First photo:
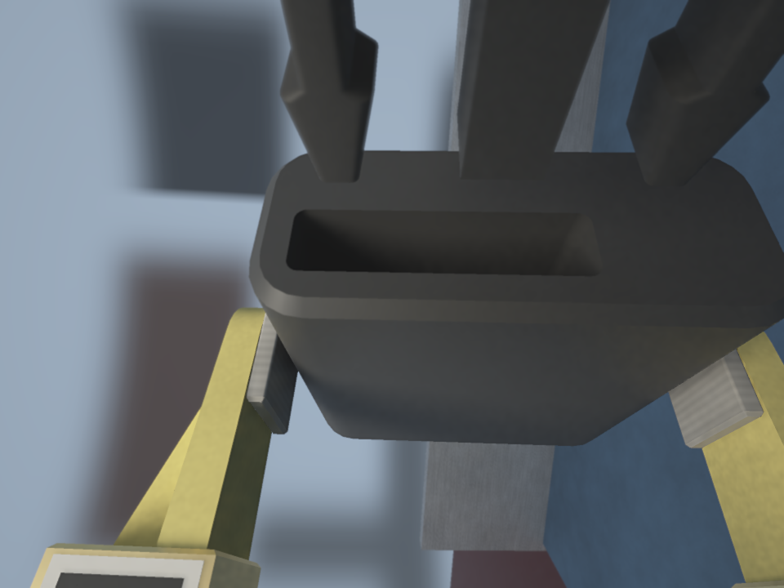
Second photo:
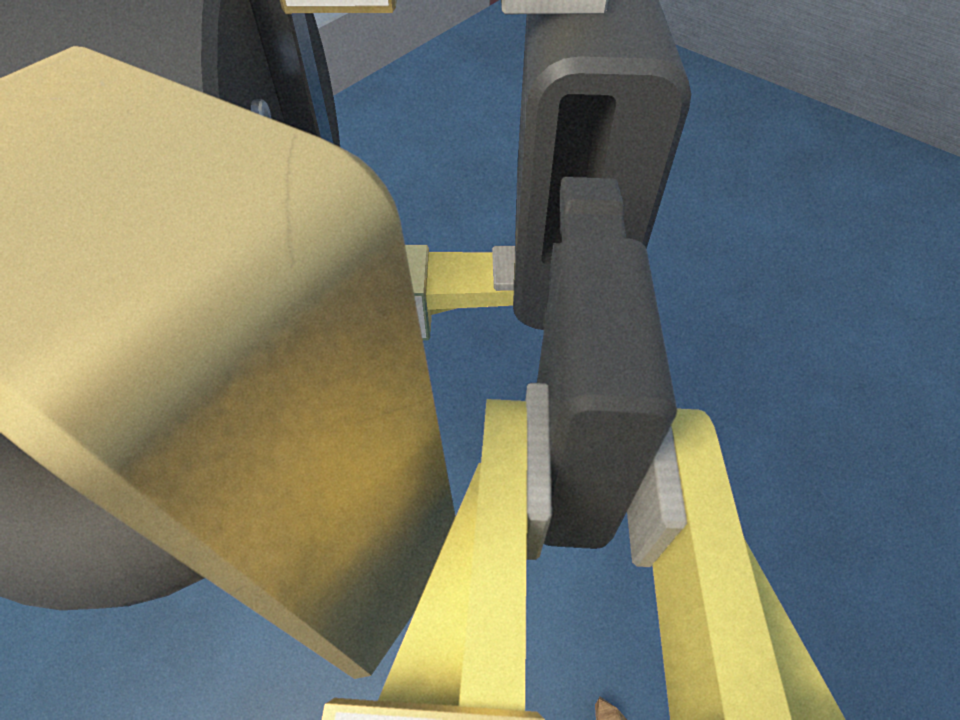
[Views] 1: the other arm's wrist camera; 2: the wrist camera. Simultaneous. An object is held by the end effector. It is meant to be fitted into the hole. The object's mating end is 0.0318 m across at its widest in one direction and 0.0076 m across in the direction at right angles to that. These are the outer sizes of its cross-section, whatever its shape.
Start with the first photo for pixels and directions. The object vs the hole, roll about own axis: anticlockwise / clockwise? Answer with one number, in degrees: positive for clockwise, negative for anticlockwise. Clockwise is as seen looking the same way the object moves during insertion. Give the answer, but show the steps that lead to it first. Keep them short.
Across its leading end, its midline runs from (324, 148) to (674, 151)
Matched to the hole, that would run from (324, 148) to (674, 151)
So it's rolled about 0°
Final answer: 0
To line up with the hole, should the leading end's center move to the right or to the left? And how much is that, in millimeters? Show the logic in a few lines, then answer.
Leading end at (496, 149), hole at (441, 241)
Gap along the axis ≈ 12.1 mm
Pushed straight in, it lands at (476, 239)
Its miss has a component of 34.0 px to the right
Scale that way ≈ 9.58 px/mm
Offset = 34.0 / 9.58 = 3.5 mm
Final answer: 3.5 mm left
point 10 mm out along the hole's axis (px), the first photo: (450, 170)
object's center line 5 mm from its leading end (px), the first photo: (509, 96)
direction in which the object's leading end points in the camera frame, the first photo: [0.02, 0.50, 0.86]
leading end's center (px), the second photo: (575, 257)
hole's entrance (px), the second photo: (573, 191)
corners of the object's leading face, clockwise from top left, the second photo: (562, 176), (618, 178), (586, 320), (543, 318)
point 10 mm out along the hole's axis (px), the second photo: (576, 230)
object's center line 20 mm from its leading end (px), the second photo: (582, 357)
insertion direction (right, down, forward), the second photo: [0.06, -0.78, 0.62]
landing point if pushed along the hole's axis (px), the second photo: (572, 210)
